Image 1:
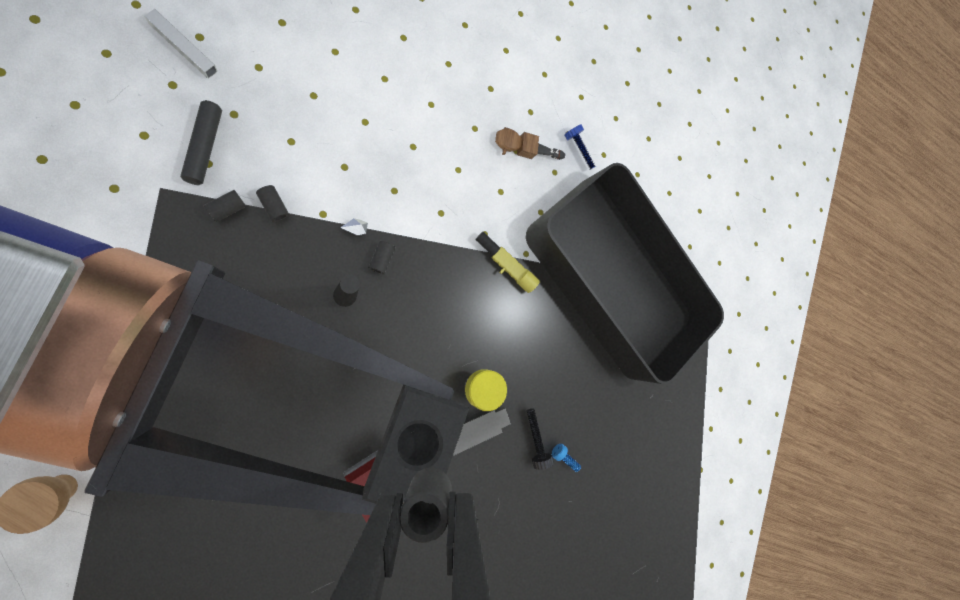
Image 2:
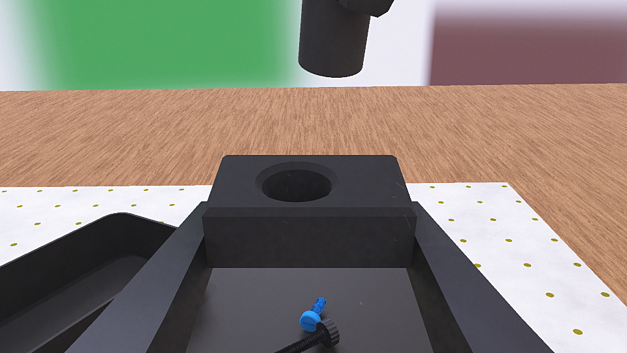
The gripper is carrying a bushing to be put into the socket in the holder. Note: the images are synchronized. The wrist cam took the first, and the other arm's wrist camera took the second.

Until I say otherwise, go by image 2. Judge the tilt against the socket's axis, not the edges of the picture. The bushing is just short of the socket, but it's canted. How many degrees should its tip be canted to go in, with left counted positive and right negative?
-4.6°

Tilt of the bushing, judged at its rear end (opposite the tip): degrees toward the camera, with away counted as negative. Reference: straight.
9.6°

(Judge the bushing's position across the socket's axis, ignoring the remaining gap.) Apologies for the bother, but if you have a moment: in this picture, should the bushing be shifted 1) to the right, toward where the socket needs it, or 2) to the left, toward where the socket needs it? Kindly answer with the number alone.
2

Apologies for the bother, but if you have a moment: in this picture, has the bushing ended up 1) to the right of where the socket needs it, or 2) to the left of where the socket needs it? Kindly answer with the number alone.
1

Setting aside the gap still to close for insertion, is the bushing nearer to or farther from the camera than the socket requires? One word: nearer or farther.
farther
